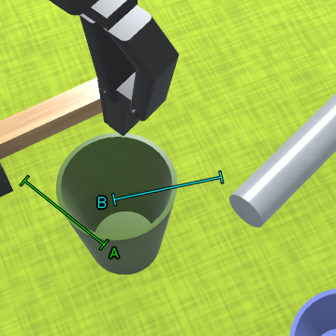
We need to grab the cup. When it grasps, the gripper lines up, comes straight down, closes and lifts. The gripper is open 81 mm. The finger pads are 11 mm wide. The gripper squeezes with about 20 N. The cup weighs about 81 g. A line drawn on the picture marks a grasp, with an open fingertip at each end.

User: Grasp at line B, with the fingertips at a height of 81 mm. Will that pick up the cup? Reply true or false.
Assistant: true
